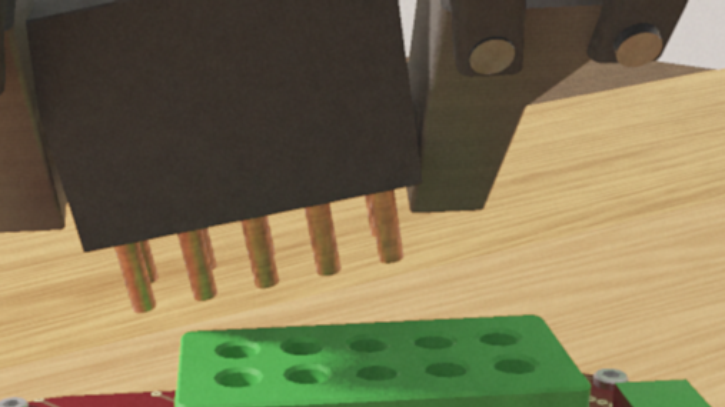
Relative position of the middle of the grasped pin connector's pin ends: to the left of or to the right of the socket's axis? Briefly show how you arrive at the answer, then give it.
Bottom at [265, 269], socket at [372, 356]
Gap along the axis ≈ 5.6 mm
Pushed straight in, it lands at [267, 309]
Its miss has a component of 104.1 px to the left
Scale that way ≈ 7.97 px/mm
Offset = 104.1 / 7.97 = 13.1 mm
Answer: left
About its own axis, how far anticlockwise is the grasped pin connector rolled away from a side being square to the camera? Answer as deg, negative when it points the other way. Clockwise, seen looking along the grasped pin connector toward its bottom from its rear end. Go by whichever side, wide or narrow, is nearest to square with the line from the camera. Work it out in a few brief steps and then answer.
Across its bottom, its midline runs from [135, 295] to [398, 242]
Square to the camera, that would run from [134, 298] to [397, 240]
So it's rolled about 3° clockwise
Answer: -3
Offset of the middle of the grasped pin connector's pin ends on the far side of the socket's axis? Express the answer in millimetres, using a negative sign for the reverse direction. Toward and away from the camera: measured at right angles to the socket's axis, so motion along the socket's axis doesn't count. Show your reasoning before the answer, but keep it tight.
Bottom at [265, 269], socket at [372, 356]
Gap along the axis ≈ 5.6 mm
Pushed straight in, it lands at [267, 309]
Its miss has a component of 48.7 px further from the camera
Scale that way ≈ 3.08 px/mm
Offset = 48.7 / 3.08 = 15.8 mm
Answer: 15.8
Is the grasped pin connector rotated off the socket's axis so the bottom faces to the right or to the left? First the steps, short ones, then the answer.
Bottom at [265, 269]
30 mm back along its center line: [215, 40]
If it were straight, that would be at [256, 29]
The difference has a component of 39.2 px to the left
At about 8.52 px/mm, that's 39.2 / 8.52 = 4.6 mm
Its rear end leans asin(4.6 / 30) = 9° that way, so its bottom points to the right
Answer: right
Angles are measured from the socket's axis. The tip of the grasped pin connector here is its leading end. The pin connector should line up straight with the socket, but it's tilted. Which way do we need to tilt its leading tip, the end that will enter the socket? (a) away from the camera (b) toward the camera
b
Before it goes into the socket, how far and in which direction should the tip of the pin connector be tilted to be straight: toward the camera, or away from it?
7° toward the camera
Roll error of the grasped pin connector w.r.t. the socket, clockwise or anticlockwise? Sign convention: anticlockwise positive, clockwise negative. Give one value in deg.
0
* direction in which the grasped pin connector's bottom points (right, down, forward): [0.20, 0.83, 0.53]
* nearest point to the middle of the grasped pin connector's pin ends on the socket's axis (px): [372, 312]
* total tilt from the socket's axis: 11°
